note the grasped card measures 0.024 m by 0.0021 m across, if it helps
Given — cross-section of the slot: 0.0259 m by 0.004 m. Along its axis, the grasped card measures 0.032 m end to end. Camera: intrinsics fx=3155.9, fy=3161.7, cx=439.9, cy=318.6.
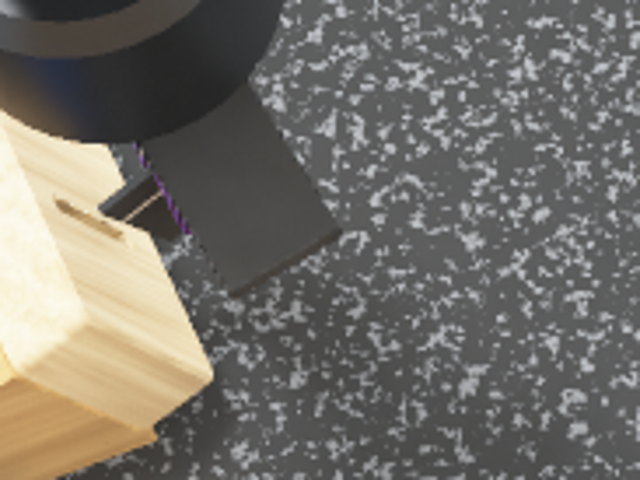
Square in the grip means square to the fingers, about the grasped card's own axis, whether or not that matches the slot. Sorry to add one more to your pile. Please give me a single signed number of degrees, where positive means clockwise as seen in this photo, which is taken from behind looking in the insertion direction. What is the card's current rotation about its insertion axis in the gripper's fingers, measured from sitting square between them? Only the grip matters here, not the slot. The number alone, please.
14
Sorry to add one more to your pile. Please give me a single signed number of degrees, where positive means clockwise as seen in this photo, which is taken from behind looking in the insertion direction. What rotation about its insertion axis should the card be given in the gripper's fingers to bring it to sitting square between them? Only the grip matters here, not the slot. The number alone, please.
-14
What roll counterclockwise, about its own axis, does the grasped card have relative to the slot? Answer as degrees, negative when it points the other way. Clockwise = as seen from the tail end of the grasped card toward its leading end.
2
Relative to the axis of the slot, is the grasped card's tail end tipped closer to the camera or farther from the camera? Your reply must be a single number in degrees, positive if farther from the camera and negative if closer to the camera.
-4
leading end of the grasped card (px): [134, 224]
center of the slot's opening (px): [92, 221]
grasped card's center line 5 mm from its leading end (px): [152, 210]
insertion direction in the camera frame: [-0.78, 0.57, 0.26]
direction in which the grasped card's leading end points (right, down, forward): [-0.76, 0.56, 0.33]
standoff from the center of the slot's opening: 7 mm
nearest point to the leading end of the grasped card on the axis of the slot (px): [119, 200]
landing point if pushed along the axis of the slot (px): [107, 245]
